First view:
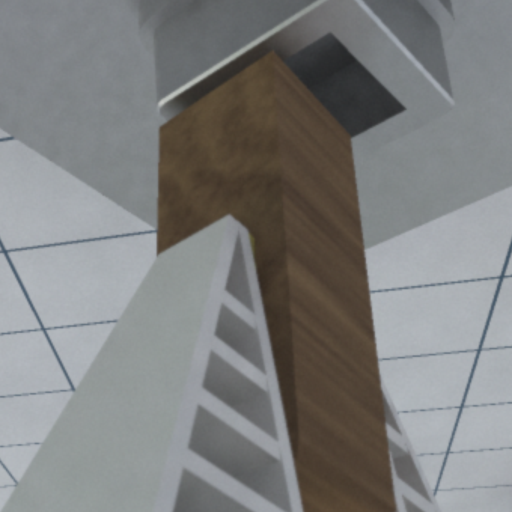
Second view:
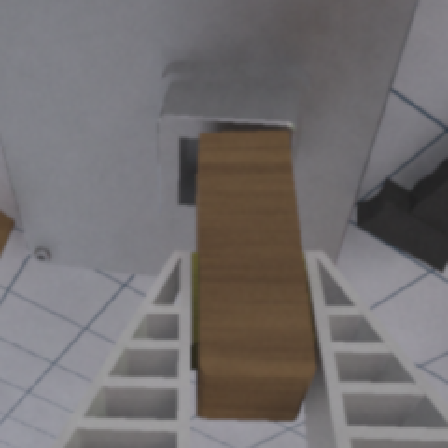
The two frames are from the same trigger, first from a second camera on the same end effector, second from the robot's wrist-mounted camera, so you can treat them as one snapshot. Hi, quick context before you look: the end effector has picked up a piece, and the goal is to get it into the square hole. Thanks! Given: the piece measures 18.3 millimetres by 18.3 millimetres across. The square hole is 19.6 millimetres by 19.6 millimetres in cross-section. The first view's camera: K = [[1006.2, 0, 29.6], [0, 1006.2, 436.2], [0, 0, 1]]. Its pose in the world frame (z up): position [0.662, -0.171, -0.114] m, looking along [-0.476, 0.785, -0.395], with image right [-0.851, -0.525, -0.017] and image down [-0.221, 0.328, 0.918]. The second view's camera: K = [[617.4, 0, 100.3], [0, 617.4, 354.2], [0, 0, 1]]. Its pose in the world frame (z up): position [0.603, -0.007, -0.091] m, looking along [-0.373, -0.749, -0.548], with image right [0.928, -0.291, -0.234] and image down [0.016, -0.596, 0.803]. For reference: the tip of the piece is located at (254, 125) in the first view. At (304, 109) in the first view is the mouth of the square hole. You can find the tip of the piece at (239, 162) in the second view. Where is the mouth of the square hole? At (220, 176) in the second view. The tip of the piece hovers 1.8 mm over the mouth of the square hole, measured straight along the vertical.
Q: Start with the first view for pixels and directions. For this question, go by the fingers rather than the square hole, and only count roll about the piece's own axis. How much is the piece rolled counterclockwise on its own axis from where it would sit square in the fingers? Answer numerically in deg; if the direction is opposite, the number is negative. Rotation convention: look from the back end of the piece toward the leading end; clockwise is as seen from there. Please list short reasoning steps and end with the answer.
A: Across its leading end, its midline runs from (206, 155) to (305, 93)
Square in the fingers, that would run from (206, 155) to (305, 93)
So it's rolled about 0°
Answer: 0
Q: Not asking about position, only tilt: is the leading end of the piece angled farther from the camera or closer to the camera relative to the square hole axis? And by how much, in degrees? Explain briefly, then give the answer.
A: If it were straight, the piece would be seen about 50° from end-on
It's seen about 41° from end-on
Its back end leans 50 - 41 = 9° closer to the camera, so its leading end points farther from the camera
Answer: farther, 9 deg
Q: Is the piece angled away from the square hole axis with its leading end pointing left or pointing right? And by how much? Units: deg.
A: right, 1 deg
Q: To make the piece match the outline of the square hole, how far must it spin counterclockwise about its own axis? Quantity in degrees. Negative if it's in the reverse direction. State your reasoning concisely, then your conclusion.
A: Across its leading end, its midline runs from (206, 155) to (305, 93)
Matched to the square hole, that would run from (206, 155) to (305, 93)
So it's rolled about 0°
Answer: 0
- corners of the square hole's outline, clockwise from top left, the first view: (202, 109), (330, 31), (406, 109), (283, 173)
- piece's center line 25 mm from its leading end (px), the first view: (261, 264)
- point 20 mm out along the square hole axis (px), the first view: (318, 232)
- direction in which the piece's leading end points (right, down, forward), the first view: [0.08, -0.85, 0.52]
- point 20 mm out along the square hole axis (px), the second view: (208, 236)
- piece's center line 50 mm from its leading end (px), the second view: (249, 352)
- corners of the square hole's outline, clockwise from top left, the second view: (179, 137), (269, 143), (258, 212), (178, 205)
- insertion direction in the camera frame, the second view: [0.23, -0.80, 0.55]
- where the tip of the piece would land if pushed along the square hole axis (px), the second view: (240, 157)
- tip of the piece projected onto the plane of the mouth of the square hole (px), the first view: (253, 115)
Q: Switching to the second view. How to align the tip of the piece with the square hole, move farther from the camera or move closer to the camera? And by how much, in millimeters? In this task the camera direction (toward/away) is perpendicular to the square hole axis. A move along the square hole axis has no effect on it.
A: farther, 5.9 mm
